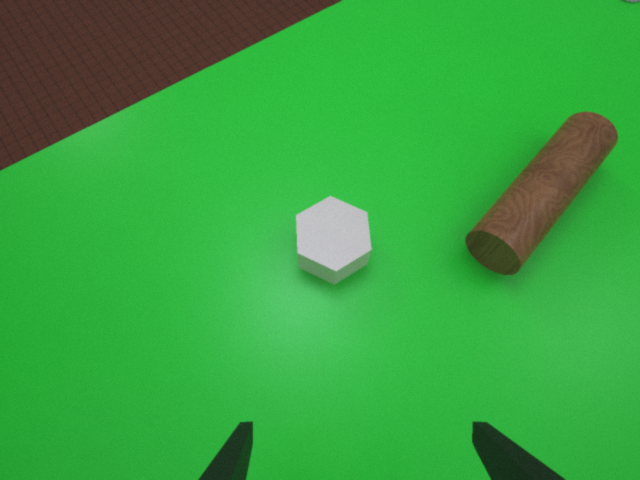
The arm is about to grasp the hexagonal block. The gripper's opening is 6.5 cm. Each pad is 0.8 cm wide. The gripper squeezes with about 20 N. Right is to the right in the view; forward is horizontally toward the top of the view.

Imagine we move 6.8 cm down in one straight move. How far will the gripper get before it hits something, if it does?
All the way
